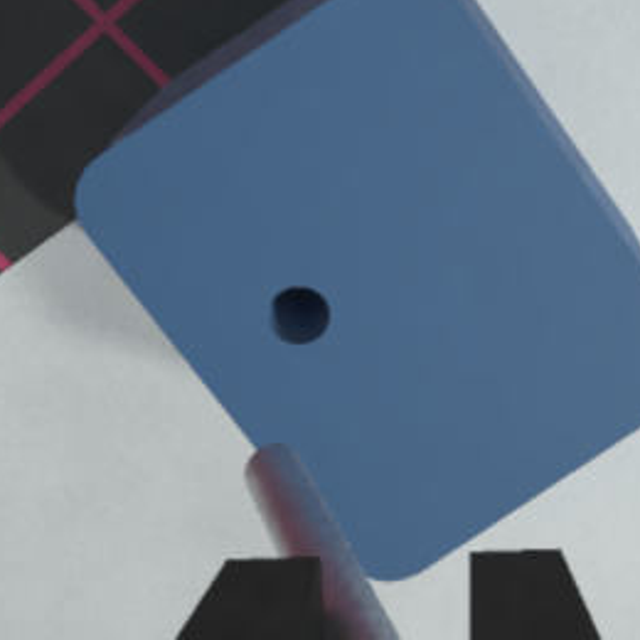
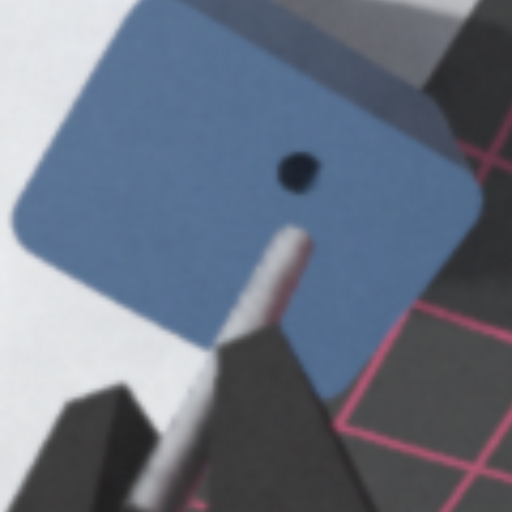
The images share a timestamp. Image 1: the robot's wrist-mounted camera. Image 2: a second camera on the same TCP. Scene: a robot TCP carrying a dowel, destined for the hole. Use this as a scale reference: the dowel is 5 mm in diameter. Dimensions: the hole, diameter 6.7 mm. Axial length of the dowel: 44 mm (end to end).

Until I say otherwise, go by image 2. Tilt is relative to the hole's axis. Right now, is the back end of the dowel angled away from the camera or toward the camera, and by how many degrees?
Away from the camera, 8.5 degrees
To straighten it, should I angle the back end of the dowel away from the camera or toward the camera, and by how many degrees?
Toward the camera, 8.5 degrees
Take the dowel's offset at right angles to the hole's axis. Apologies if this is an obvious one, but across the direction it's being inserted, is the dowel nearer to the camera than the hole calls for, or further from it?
nearer
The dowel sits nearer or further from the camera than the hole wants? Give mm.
Nearer, 2.4 mm.
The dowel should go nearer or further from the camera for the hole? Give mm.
Further, 2.4 mm.
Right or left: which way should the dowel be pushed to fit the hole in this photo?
It should be pushed to the right.
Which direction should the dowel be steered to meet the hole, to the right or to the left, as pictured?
It should be steered to the right.
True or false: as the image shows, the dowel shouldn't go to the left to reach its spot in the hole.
True
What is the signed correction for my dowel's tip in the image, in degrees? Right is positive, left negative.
-16.9°
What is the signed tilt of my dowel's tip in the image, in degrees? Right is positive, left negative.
16.9°
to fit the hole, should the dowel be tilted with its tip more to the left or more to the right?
left
